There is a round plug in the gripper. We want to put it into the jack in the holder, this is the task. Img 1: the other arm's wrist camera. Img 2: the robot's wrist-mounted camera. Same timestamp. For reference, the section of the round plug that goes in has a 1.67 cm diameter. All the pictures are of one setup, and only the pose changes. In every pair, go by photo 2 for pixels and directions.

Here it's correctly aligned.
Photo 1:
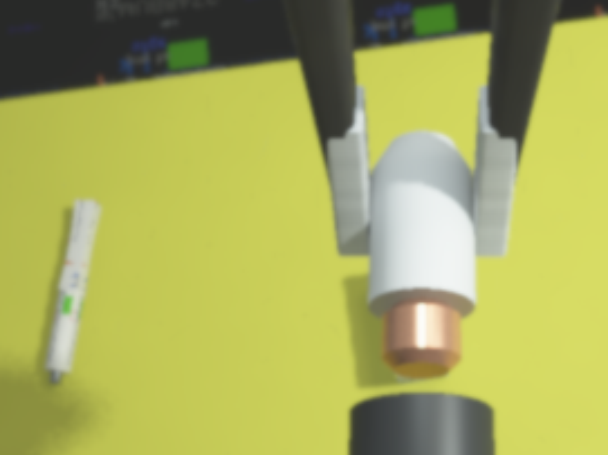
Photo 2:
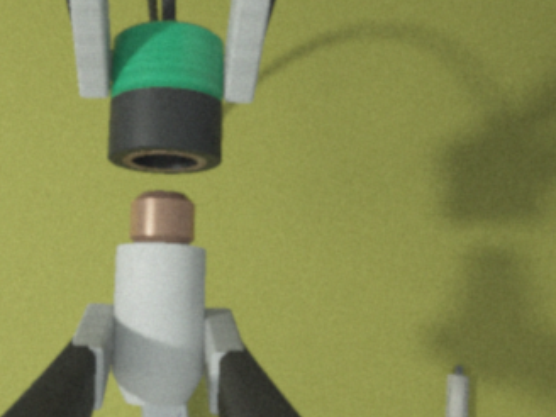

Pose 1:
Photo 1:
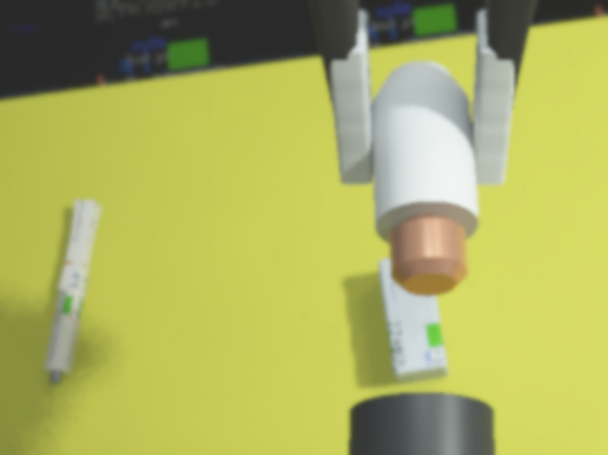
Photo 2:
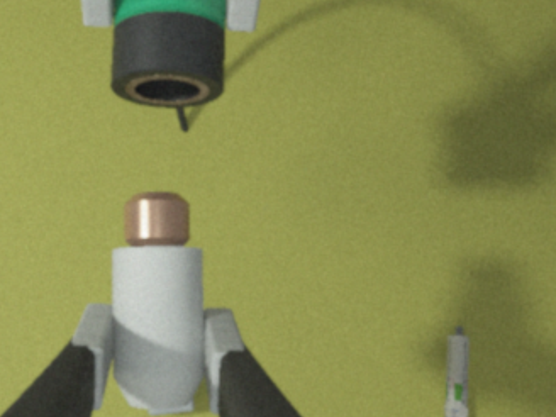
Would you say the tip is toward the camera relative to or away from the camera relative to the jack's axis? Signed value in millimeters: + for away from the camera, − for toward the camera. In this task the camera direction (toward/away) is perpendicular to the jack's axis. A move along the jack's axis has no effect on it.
0

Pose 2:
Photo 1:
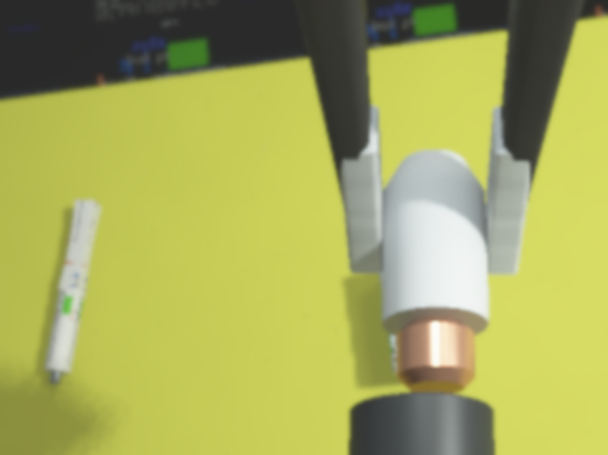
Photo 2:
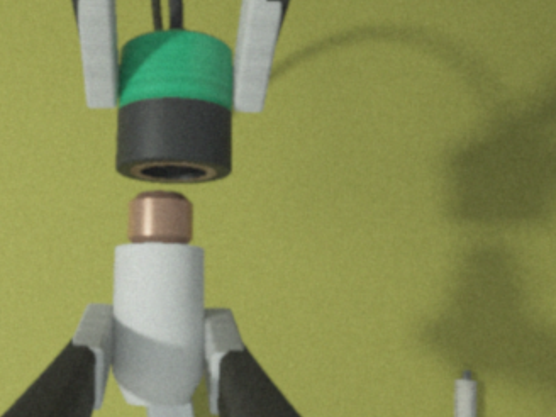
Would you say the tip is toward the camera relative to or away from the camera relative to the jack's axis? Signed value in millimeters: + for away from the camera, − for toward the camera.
+2

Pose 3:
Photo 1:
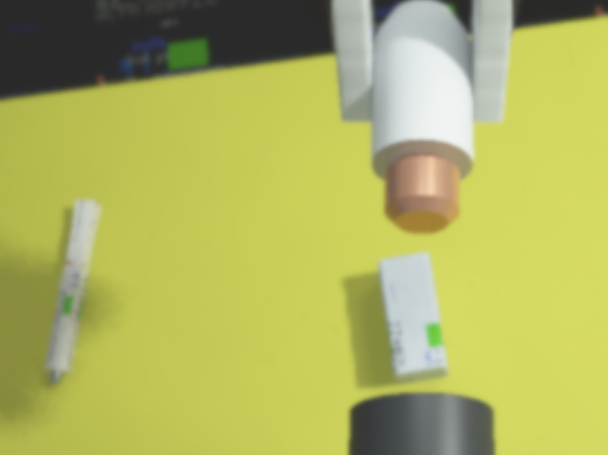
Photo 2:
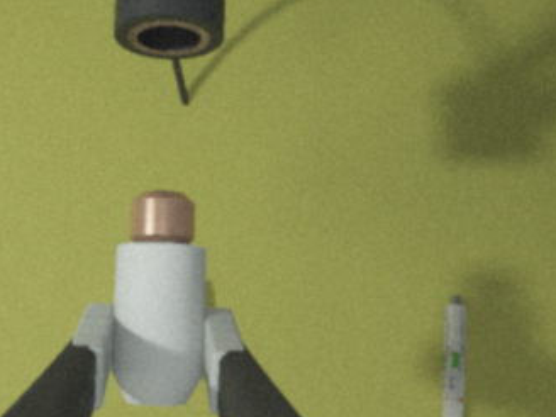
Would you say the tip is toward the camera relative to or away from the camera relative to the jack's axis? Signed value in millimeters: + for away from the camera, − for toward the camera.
0

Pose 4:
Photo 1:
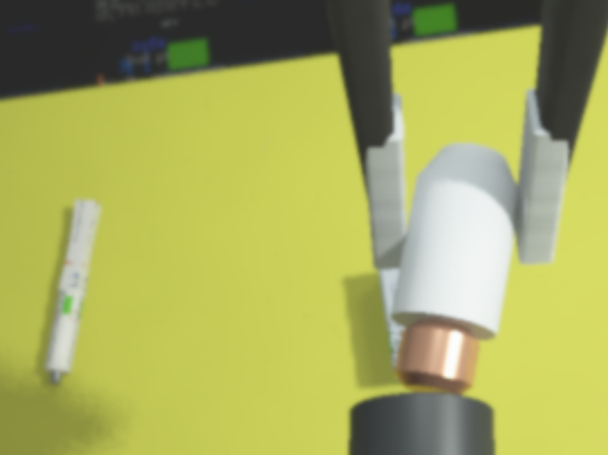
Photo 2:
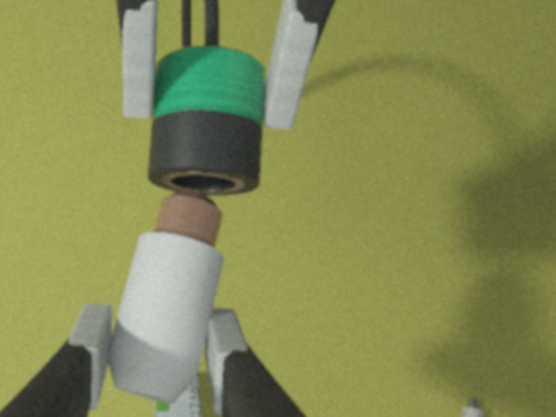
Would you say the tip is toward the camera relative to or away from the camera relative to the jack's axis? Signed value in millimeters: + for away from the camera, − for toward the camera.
+1
